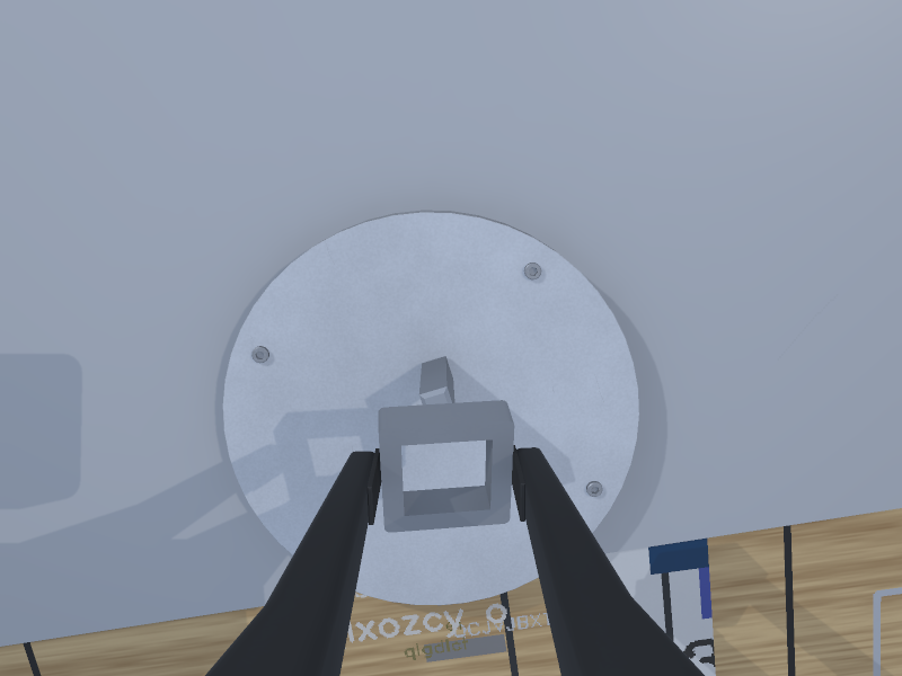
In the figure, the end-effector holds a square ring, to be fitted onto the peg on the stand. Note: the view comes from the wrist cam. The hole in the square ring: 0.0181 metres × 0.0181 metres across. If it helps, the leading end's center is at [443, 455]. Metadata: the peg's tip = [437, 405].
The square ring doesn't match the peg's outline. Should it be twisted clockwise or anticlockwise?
anticlockwise
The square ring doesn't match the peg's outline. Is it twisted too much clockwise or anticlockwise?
clockwise
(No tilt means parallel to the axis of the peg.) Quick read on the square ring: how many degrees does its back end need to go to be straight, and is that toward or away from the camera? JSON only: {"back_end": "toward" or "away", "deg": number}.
{"back_end": "toward", "deg": 14}
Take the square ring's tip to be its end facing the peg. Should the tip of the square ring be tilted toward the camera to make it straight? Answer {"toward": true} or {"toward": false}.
{"toward": false}
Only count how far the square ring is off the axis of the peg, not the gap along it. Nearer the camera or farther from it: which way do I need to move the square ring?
Nearer the camera.
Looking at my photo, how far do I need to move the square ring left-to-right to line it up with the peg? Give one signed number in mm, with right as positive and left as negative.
-1.4 mm
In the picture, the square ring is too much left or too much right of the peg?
Too much right
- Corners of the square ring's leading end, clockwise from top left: [377, 406], [507, 398], [503, 499], [383, 507]
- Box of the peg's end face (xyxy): [424, 392, 450, 417]
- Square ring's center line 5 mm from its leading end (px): [446, 470]
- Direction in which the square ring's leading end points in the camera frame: [-0.11, -0.47, 0.88]
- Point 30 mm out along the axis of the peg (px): [436, 455]
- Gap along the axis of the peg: 20.2 mm
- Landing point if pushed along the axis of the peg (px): [443, 421]
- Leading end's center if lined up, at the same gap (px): [437, 437]
